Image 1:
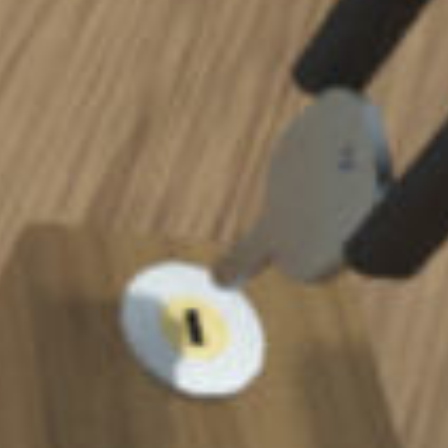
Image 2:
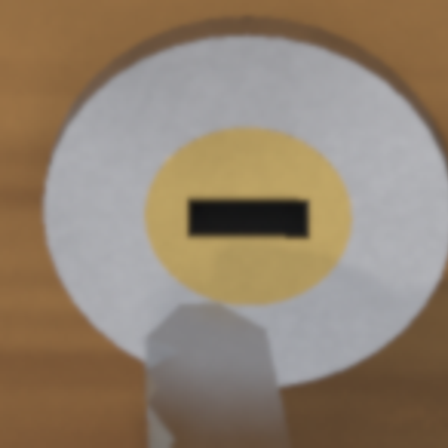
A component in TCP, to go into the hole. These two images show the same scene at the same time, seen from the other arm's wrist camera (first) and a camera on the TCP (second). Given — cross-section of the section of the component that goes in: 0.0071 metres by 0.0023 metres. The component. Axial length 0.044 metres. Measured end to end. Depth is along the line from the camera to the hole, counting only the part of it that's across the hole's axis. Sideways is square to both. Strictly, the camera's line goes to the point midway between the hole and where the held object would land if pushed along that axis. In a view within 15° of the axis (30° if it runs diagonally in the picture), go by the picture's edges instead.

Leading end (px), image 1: (216, 280)
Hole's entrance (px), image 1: (194, 327)
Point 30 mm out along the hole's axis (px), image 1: (272, 222)
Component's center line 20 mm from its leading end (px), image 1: (283, 223)
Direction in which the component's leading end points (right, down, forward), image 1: [-0.53, 0.41, 0.75]
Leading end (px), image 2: (198, 321)
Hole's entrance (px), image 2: (248, 217)
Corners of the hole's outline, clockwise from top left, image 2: (186, 197), (309, 198), (309, 238), (187, 237)
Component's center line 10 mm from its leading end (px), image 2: (215, 431)
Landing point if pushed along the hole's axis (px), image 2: (205, 214)
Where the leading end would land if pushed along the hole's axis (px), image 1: (192, 314)
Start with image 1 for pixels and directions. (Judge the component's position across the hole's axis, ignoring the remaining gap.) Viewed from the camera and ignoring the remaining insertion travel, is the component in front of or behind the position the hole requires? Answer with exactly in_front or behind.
behind
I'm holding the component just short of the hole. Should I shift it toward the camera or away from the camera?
I should shift it toward the camera.
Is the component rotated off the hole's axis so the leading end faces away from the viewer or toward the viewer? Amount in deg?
Away, 1.8°
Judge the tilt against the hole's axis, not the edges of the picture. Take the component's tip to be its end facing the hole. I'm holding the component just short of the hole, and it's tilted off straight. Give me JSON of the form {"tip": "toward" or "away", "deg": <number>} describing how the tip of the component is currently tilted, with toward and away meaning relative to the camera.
{"tip": "away", "deg": 1.8}
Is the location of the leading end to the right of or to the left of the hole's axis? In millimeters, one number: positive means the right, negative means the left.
-1.6
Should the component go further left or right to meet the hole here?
right
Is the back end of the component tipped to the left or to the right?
right
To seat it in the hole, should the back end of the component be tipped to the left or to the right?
left
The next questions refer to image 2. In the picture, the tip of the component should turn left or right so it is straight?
right
